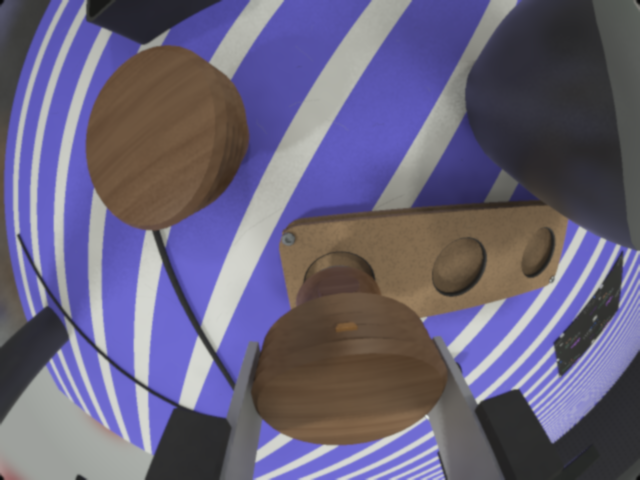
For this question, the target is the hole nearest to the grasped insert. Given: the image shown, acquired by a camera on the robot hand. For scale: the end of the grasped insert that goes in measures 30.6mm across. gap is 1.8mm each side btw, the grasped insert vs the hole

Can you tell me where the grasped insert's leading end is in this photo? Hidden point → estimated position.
[337, 293]
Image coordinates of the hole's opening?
[339, 284]
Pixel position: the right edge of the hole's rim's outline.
[373, 280]
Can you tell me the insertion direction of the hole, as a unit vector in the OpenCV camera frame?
[0.00, -0.35, 0.94]
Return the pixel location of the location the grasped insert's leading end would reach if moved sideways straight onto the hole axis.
[340, 294]
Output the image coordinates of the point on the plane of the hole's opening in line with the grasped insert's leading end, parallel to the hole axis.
[336, 284]
